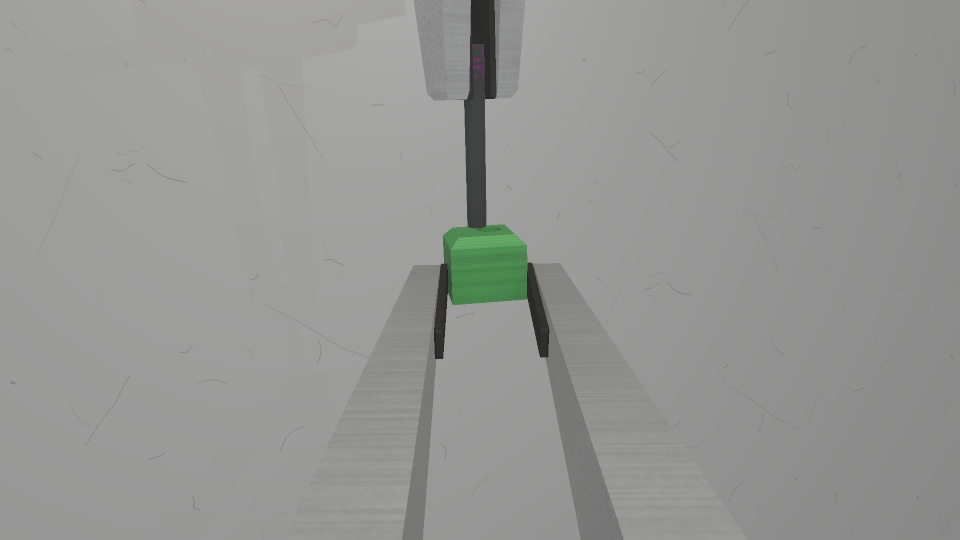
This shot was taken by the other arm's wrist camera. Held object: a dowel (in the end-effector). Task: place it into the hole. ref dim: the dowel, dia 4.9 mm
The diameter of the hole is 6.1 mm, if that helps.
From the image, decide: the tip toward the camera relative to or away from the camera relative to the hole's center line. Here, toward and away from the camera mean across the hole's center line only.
away
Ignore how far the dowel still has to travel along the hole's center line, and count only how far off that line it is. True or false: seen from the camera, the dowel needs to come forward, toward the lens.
True
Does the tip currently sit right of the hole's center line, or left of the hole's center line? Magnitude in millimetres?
left, 3.0 mm
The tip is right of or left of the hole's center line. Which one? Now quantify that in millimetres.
left, 3.0 mm
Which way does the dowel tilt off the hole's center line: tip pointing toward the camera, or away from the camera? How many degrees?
away, 8°
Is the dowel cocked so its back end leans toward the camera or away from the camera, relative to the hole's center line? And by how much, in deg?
toward, 8°
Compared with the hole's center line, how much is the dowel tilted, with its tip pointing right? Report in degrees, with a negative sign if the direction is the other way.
-1
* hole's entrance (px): (489, 229)
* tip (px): (476, 225)
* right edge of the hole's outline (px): (501, 228)
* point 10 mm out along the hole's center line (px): (487, 189)
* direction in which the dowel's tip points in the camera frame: [0.03, 0.92, 0.39]
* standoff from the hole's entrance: 0.5 mm
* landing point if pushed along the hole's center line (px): (477, 227)
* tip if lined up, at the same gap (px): (488, 227)
